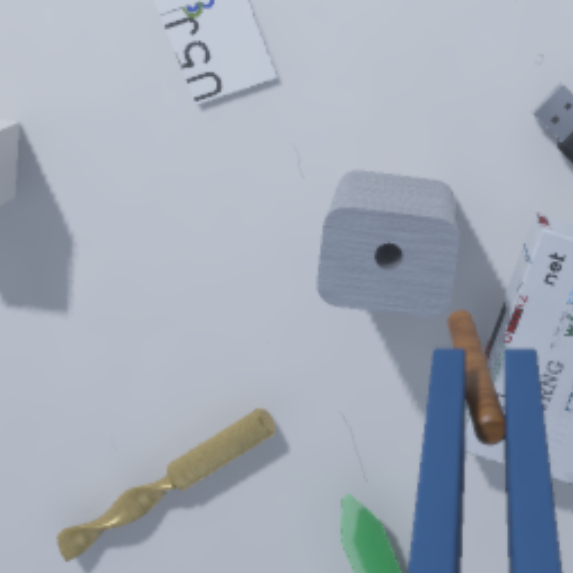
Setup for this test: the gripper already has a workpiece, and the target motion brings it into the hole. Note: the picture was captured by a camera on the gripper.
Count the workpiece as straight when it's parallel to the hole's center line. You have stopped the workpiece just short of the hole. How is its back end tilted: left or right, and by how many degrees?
Right, 4°

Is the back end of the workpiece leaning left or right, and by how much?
Right, 4°

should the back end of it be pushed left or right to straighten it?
left

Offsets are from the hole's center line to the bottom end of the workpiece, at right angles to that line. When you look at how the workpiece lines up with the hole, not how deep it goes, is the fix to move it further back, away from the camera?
No

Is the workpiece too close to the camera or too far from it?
Too far

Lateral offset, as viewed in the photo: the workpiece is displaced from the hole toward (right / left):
Right
